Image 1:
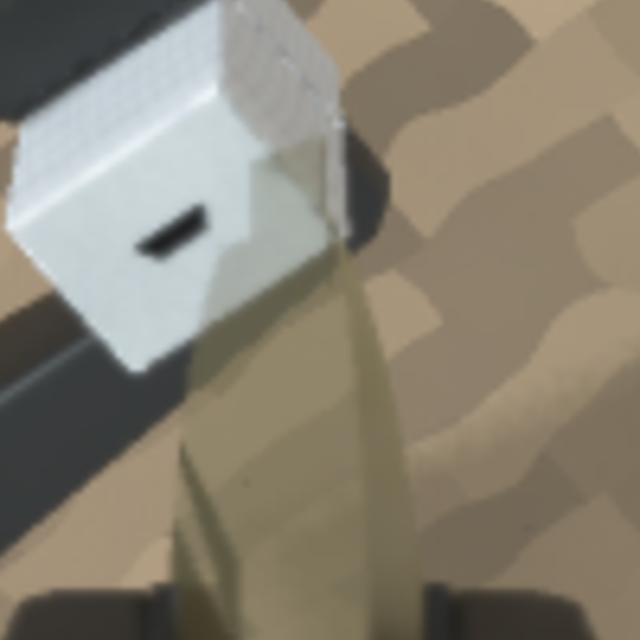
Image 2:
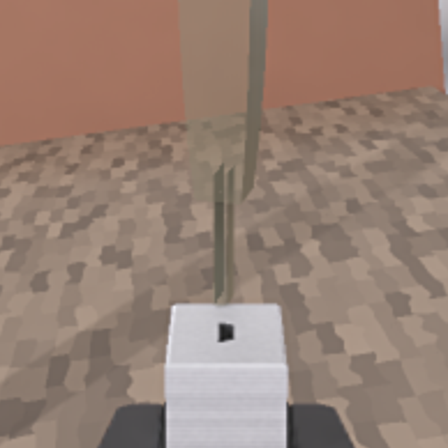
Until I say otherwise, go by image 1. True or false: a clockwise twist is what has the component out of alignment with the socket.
True
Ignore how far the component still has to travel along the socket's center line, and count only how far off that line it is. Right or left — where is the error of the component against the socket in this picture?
Right
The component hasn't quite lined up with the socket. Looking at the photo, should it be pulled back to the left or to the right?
It should be pulled back to the left.
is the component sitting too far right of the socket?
yes
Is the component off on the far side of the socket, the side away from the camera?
No
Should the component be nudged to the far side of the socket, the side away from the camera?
Yes
